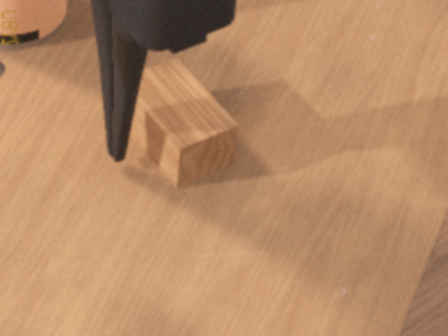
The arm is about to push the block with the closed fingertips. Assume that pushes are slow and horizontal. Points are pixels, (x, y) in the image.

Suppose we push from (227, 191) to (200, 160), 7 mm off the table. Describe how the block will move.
It slides along with almost no turn.
